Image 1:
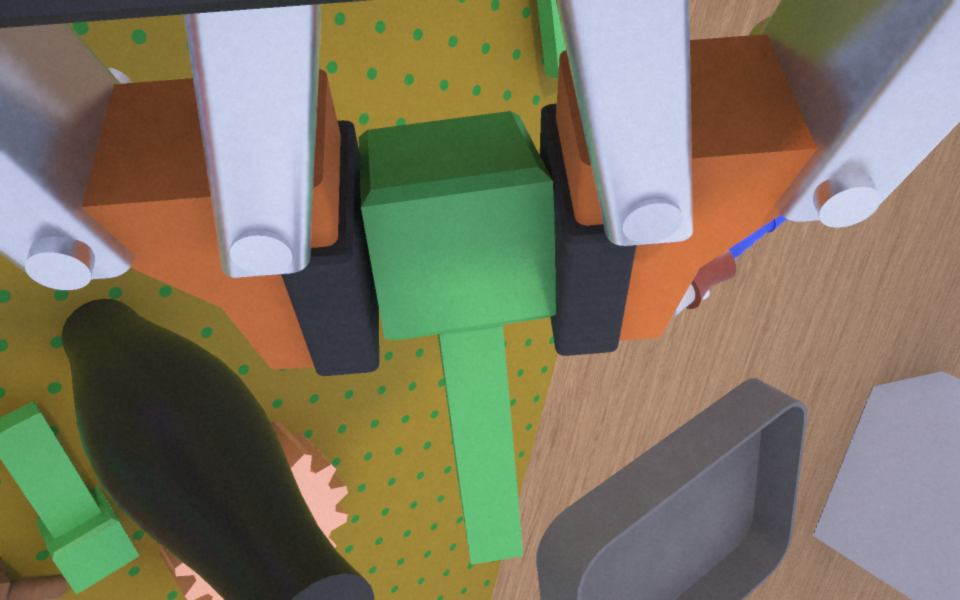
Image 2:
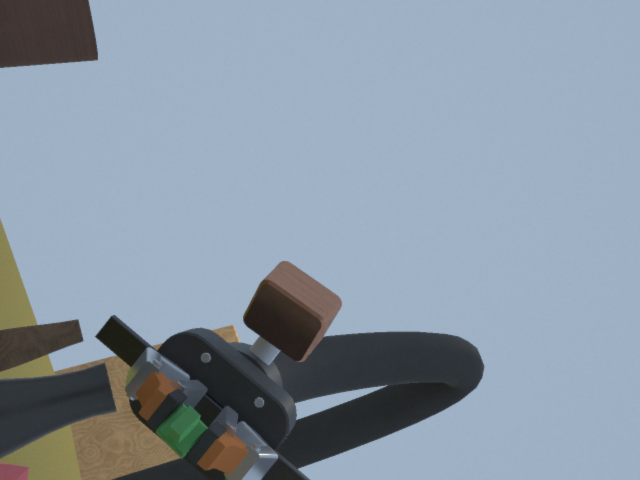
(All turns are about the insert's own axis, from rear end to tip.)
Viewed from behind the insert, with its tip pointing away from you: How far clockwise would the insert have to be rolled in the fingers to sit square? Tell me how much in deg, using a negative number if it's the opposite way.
+4
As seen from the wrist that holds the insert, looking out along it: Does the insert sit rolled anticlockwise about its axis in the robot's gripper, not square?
Yes
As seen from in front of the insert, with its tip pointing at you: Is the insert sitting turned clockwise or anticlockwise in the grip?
Clockwise
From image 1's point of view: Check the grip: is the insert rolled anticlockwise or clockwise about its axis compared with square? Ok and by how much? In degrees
Anticlockwise, 4°
